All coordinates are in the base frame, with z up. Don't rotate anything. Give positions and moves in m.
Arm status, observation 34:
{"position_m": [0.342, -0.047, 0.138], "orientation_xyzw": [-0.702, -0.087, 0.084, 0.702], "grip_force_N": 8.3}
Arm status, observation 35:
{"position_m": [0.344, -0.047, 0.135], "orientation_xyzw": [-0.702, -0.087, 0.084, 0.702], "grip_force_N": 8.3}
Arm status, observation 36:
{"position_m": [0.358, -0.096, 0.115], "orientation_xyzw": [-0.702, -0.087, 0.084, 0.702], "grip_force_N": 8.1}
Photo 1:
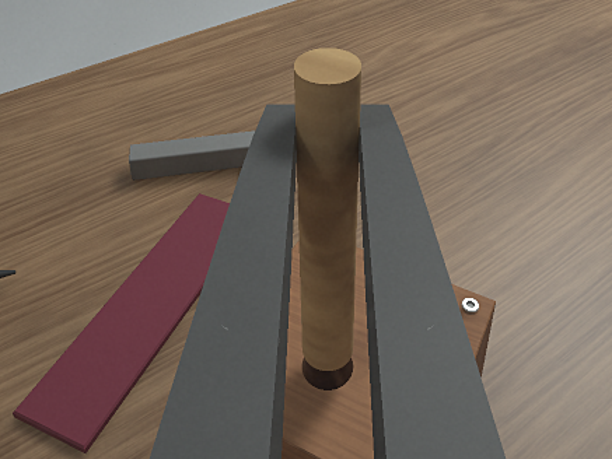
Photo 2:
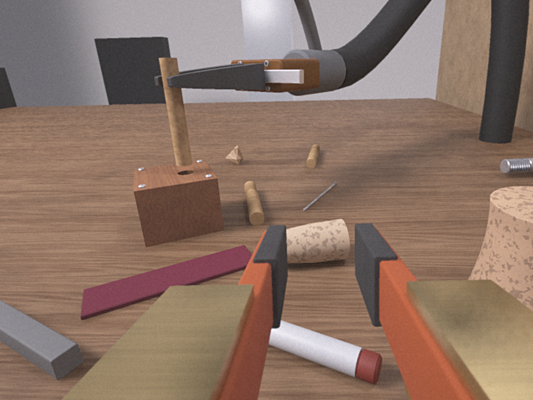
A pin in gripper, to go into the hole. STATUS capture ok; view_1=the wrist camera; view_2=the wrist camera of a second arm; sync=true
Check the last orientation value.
[-0.702, -0.087, 0.084, 0.702]
